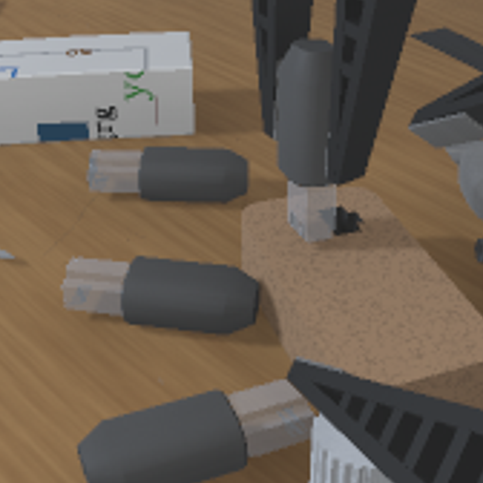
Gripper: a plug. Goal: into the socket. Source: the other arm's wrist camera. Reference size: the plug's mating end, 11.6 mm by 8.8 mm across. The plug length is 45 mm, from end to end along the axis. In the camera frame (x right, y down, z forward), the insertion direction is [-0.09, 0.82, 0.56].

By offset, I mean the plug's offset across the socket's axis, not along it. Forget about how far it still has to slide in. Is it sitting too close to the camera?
Yes
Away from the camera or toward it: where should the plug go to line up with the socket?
Away from it
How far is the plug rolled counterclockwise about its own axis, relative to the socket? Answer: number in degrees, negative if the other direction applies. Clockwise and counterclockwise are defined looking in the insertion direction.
1
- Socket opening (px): (339, 220)
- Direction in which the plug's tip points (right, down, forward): [-0.06, 0.86, 0.50]
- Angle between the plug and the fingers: 7°
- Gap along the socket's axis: 1.5 mm
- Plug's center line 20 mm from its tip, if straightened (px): (313, 154)
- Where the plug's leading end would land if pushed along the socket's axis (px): (309, 235)
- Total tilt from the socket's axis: 5°
